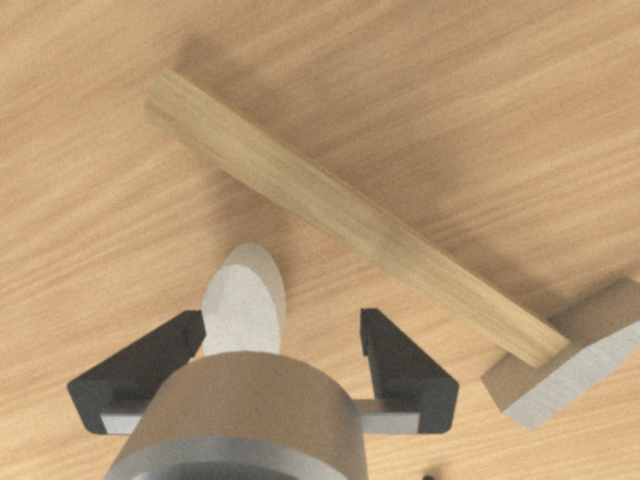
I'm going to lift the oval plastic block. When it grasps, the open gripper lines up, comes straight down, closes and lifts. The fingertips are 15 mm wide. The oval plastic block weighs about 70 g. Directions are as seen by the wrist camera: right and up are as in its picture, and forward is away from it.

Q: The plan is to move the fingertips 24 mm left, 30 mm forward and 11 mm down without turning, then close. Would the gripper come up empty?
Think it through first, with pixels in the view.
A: Open fingertips: (183, 327) and (311, 326)
Their height above the table: 12 mm
Way in: clear.
The fingers overlap it by 15 mm from their tips.
Width at the pads: 41 mm
Once gripped, the pads press on it head-on.
Weight: about 70 g
Center of mass: (246, 322), 4 mm horizontally from the middle of where it's gripped
The pads can hold that.
Answer: No

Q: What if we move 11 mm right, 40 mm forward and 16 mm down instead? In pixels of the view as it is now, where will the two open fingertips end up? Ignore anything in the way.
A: (247, 329) and (368, 328)

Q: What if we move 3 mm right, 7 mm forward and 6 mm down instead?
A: (215, 329) and (363, 328)

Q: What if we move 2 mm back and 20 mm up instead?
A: (202, 282) and (360, 280)

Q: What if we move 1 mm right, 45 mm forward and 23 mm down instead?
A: (233, 338) and (351, 337)
